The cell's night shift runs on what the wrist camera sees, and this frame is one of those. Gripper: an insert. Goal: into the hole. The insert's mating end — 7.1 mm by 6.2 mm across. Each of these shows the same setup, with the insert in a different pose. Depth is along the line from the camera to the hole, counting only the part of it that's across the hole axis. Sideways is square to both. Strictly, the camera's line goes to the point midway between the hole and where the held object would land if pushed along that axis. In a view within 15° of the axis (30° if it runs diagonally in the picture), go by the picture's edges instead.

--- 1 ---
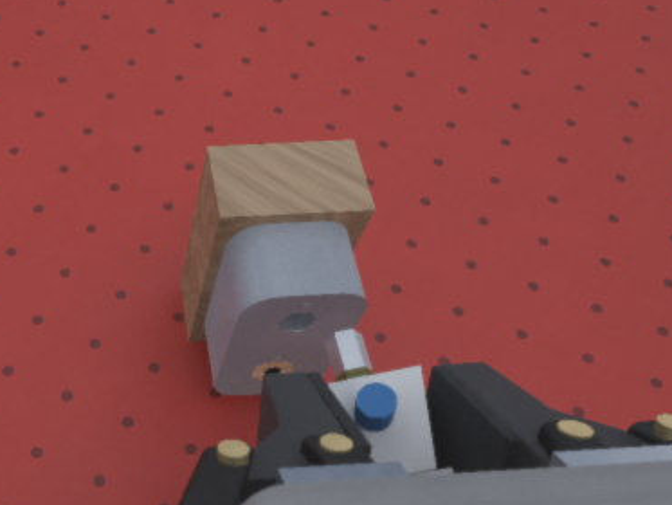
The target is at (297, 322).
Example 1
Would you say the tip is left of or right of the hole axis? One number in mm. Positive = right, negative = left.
8.2
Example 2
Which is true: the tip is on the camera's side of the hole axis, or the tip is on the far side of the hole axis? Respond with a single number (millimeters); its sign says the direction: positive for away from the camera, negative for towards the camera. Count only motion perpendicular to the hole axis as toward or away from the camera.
-8.1
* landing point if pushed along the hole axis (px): (332, 294)

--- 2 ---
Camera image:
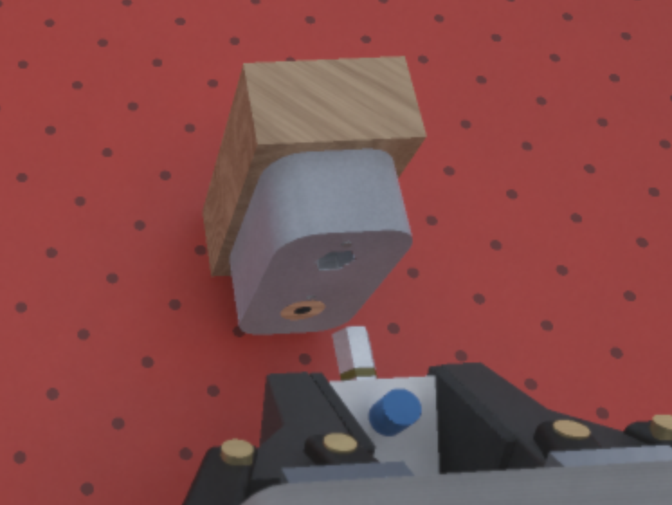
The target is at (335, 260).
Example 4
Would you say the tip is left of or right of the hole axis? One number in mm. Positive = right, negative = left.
0.0
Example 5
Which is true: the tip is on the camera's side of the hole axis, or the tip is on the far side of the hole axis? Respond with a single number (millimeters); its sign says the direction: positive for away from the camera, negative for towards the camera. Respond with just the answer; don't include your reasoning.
0.0
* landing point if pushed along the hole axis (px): (335, 260)

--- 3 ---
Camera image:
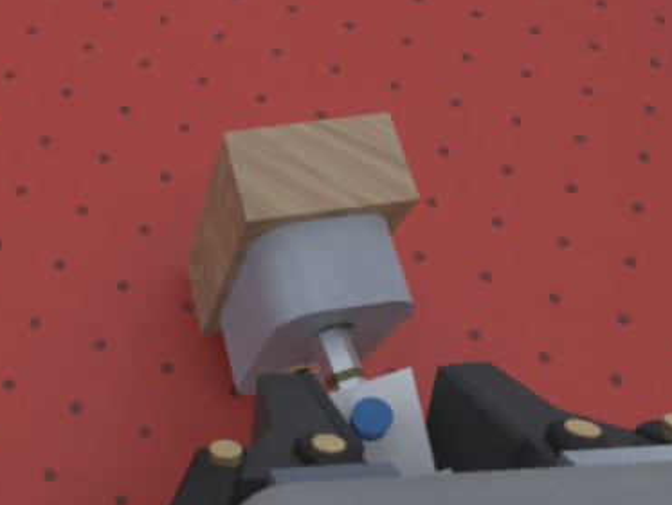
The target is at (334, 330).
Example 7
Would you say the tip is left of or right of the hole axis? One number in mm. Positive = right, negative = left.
-1.5
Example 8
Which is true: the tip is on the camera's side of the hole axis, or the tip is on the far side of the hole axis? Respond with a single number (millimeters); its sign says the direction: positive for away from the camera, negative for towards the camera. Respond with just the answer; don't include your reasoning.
-1.1
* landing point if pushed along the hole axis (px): (326, 331)

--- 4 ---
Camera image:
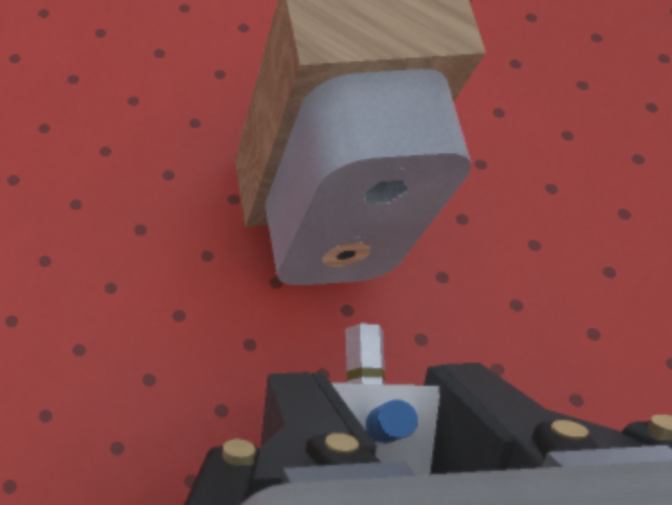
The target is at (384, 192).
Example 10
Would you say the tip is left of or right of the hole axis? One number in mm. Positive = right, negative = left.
-8.8
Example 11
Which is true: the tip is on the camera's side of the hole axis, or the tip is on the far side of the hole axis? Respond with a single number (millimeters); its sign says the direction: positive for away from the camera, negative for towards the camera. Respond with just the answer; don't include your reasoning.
8.8
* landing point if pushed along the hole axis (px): (342, 228)

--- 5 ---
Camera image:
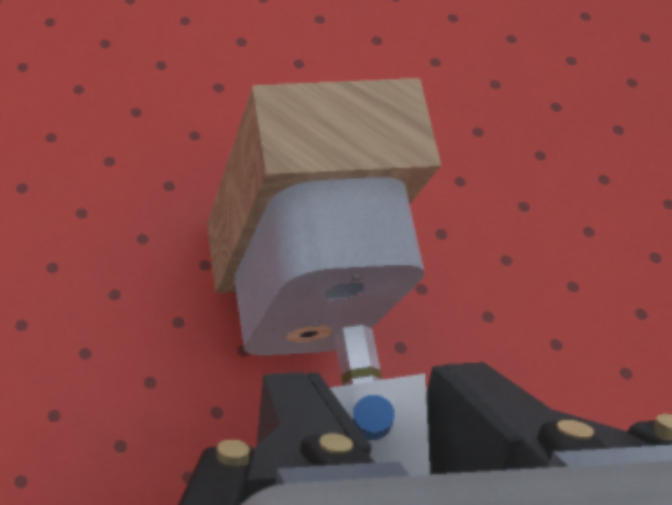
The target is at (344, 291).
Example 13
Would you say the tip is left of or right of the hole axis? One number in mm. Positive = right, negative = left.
0.2
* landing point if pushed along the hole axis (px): (345, 291)

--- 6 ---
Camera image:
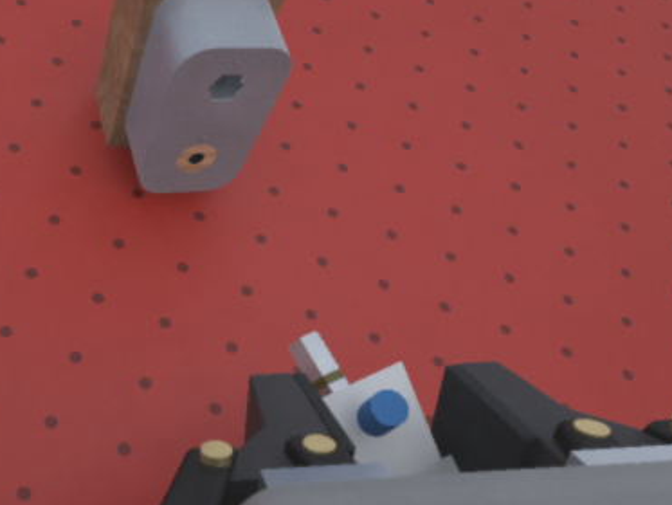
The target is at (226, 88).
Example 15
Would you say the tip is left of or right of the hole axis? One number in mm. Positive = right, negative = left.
-1.3
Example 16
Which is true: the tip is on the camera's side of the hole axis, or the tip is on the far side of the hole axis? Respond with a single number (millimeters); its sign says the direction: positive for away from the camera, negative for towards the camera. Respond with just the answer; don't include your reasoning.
2.3
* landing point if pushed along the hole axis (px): (222, 97)

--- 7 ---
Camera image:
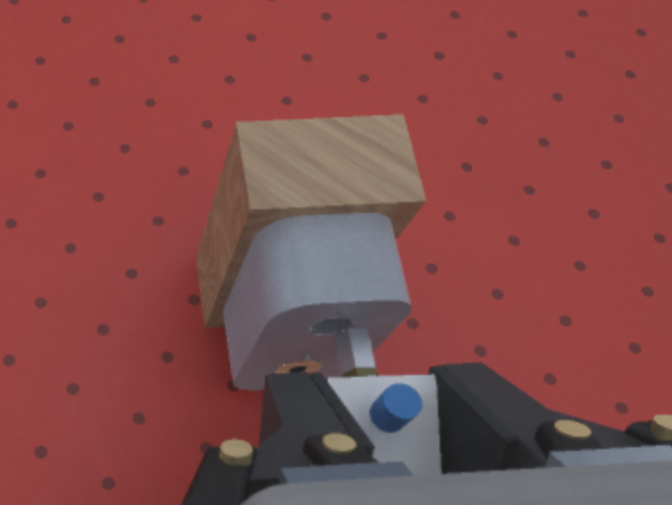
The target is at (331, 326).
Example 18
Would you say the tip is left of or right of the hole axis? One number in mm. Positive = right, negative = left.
3.4
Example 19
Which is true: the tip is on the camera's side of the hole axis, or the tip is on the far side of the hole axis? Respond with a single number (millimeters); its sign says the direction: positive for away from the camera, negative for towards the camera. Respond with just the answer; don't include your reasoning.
2.8
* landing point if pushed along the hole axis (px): (350, 328)
